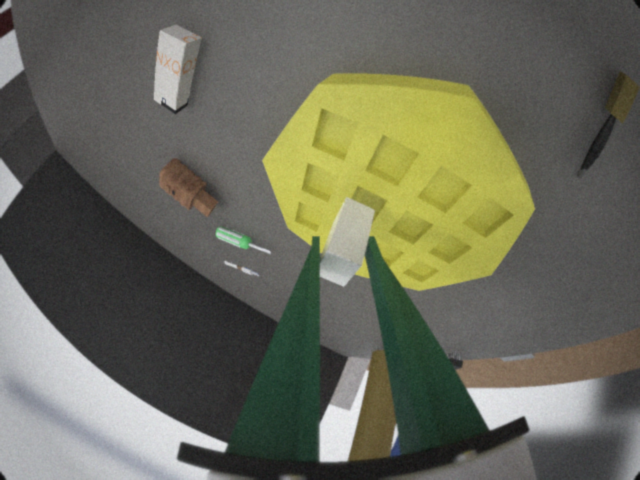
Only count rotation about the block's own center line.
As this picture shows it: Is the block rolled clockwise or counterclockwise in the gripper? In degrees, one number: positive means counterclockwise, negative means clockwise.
-16
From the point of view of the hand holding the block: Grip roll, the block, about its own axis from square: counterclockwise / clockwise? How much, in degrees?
16° clockwise
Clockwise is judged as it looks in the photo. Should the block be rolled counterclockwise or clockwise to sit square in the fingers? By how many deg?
16° counterclockwise
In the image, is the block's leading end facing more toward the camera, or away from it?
Away
